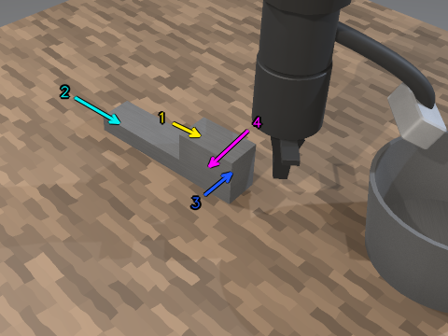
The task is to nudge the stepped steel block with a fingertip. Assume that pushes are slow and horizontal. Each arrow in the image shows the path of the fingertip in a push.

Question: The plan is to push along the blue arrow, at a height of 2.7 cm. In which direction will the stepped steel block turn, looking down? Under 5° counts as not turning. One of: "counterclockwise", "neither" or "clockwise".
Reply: counterclockwise
